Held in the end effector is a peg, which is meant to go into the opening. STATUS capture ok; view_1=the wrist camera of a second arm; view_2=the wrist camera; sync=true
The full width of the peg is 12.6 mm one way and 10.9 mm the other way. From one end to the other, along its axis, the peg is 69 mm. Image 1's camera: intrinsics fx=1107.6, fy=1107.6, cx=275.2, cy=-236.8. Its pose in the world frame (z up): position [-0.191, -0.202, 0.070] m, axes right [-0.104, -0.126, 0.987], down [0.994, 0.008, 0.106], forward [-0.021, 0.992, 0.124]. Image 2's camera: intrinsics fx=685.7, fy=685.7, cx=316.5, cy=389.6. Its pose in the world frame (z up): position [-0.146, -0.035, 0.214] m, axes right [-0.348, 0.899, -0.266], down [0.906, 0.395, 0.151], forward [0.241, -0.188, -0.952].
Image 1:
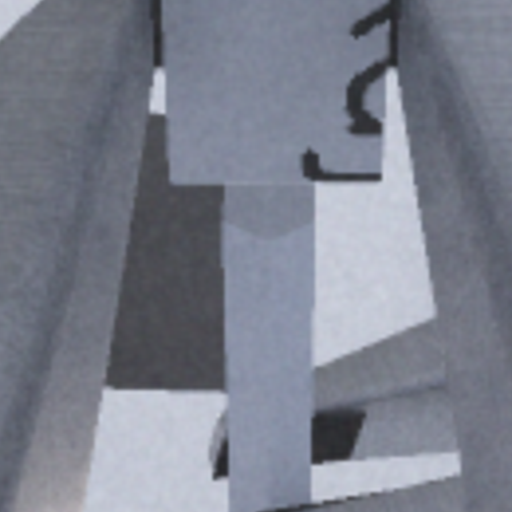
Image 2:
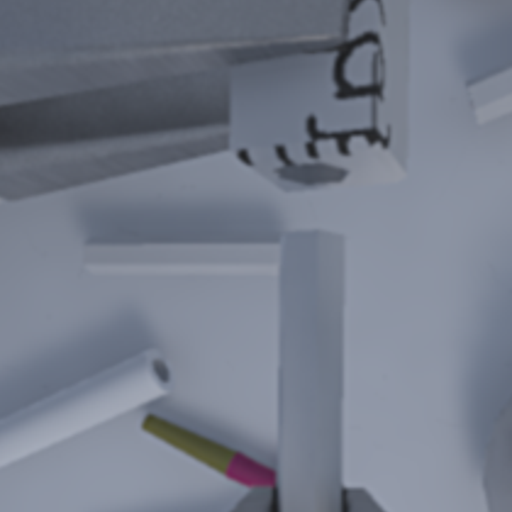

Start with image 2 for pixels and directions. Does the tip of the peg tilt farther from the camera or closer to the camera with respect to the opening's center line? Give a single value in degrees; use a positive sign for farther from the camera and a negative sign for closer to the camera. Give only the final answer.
0.0
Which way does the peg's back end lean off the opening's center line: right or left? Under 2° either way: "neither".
neither
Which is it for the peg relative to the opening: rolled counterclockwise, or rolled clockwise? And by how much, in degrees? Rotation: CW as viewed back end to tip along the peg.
0.0°
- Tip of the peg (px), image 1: (269, 200)
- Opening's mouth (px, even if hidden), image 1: (273, 124)
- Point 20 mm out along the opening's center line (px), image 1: (273, 255)
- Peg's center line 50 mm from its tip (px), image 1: (269, 485)
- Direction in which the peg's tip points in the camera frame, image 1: [0.00, -0.93, -0.38]
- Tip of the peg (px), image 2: (312, 237)
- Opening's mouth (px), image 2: (313, 174)
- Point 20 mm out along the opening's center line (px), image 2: (311, 285)
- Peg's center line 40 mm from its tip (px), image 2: (309, 457)
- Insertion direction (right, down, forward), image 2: [0.01, -1.00, -0.01]
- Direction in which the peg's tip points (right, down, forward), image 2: [0.01, -1.00, -0.01]
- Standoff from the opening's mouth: 11.2 mm
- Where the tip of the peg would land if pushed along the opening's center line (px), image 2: (313, 175)
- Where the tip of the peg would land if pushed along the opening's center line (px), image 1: (269, 125)
